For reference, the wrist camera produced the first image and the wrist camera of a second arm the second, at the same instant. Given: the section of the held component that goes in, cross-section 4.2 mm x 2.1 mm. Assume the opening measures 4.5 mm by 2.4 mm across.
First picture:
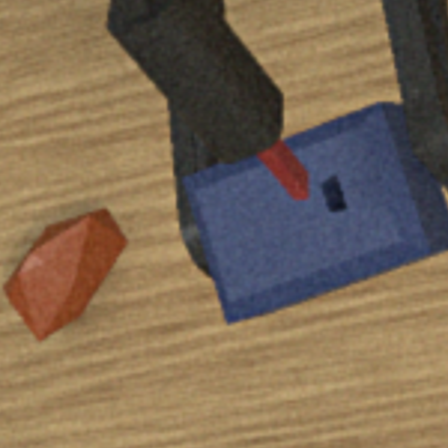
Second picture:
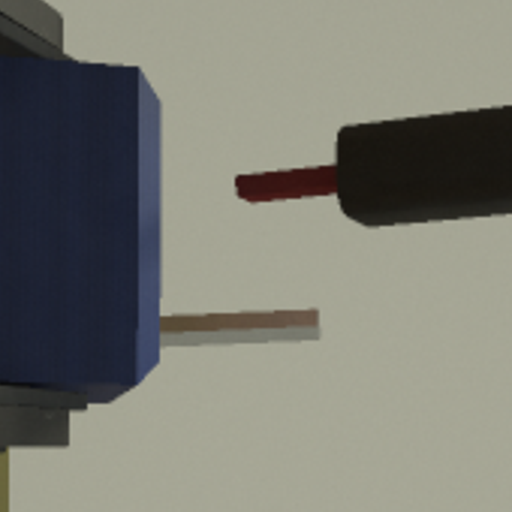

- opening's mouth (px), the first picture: [333, 194]
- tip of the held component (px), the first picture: [302, 188]
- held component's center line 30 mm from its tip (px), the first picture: [167, 23]
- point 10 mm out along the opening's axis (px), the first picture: [302, 197]
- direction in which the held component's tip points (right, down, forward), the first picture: [0.47, 0.68, 0.56]
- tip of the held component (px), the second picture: [244, 190]
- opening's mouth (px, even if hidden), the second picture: [149, 186]
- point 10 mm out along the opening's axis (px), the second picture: [249, 193]
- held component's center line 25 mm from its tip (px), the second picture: [485, 163]
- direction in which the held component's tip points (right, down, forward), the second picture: [-0.92, 0.03, 0.39]
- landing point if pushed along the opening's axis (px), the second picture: [151, 184]
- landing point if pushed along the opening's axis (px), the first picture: [330, 186]

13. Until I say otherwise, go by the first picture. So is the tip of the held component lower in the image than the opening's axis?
no

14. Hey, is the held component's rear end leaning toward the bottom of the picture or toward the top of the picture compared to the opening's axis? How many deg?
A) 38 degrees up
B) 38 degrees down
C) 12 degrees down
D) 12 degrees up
A

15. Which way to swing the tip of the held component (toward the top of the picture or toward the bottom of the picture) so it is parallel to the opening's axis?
up

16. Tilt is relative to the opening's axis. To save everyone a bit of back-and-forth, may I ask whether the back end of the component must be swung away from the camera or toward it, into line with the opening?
Toward

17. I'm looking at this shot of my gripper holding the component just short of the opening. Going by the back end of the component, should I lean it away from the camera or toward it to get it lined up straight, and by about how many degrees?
Toward the camera, 12°
